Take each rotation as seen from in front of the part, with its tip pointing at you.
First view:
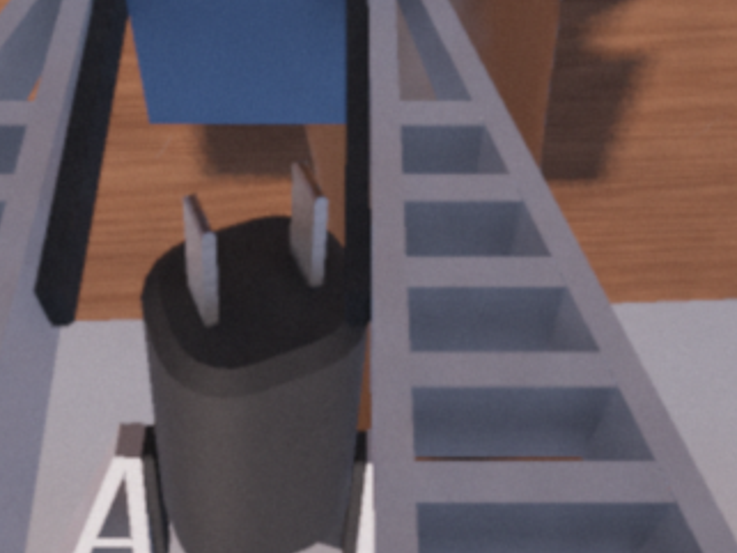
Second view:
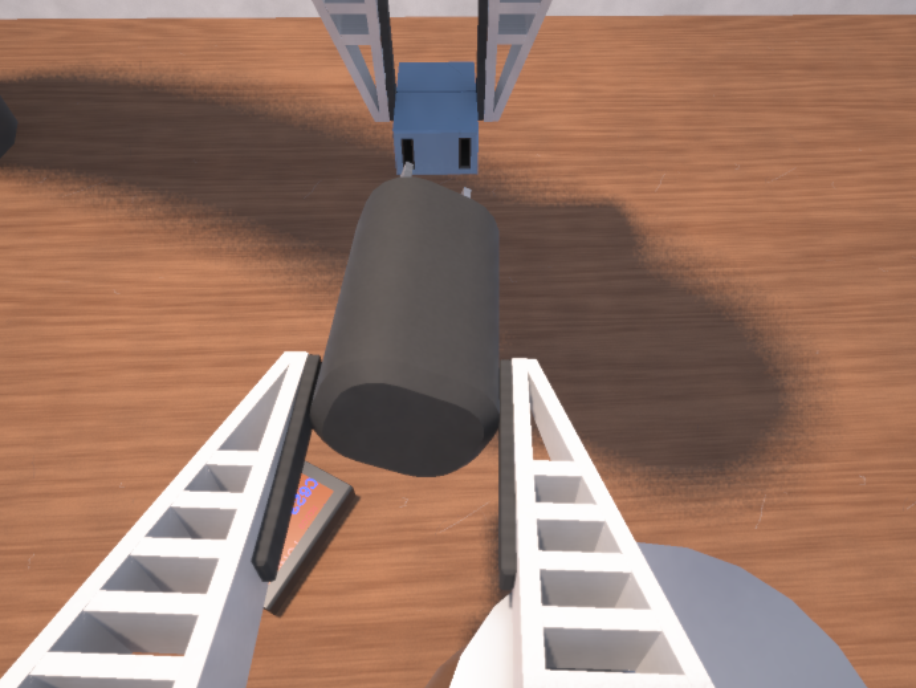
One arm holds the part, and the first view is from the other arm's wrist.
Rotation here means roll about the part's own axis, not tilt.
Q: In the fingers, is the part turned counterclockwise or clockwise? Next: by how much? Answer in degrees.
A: counterclockwise, 24 deg
